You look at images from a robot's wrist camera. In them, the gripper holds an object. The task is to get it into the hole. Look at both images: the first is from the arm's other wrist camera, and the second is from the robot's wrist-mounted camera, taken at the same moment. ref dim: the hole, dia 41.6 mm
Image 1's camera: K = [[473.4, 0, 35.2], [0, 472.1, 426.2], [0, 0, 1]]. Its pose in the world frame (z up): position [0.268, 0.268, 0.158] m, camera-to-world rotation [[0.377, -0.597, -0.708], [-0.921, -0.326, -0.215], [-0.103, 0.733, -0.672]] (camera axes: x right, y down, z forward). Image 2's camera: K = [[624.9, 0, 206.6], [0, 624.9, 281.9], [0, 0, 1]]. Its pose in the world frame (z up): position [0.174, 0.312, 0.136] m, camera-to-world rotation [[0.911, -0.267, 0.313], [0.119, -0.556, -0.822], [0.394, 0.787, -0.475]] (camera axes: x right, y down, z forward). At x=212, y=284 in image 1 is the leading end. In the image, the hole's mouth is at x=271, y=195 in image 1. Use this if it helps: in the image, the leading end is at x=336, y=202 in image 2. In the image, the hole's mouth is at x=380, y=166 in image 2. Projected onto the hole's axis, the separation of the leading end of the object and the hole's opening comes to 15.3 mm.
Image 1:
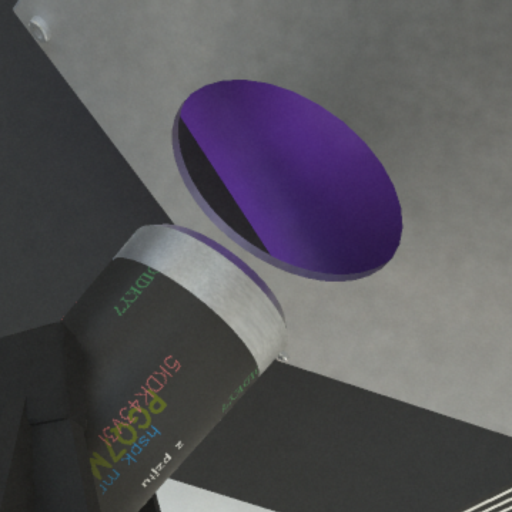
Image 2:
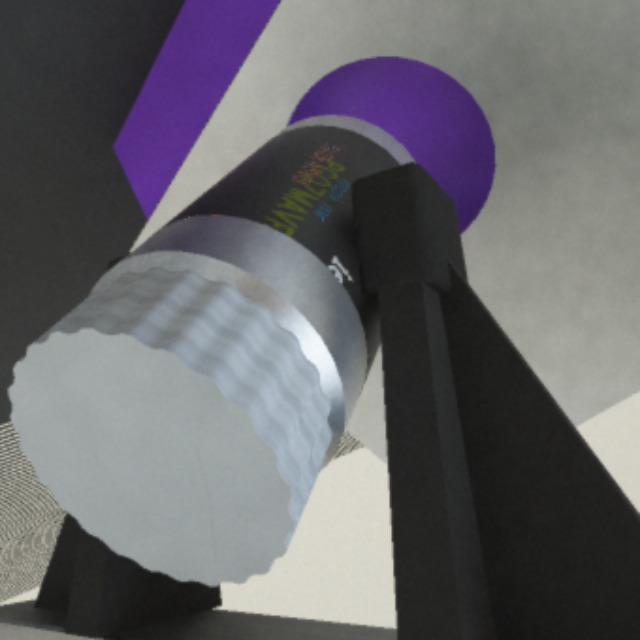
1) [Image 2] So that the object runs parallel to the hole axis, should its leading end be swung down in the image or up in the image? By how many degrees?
0°
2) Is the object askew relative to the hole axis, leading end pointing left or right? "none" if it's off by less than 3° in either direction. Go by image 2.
none
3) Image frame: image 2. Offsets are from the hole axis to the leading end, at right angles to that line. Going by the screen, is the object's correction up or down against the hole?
The correction is up on the screen.
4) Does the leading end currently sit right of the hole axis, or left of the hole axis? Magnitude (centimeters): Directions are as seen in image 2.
0.44 cm left
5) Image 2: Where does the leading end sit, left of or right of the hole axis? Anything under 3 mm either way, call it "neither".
Left
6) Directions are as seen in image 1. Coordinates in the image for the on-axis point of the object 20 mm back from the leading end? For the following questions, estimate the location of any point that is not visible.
x=137, y=370
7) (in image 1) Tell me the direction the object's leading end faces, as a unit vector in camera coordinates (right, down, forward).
[0.65, -0.76, -0.09]
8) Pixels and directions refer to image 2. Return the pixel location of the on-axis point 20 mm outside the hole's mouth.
x=355, y=203
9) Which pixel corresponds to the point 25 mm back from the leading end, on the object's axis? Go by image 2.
x=292, y=261
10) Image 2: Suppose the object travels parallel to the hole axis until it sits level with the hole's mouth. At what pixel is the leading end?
x=356, y=174
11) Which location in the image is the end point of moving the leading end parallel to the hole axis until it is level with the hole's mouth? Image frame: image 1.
x=272, y=215
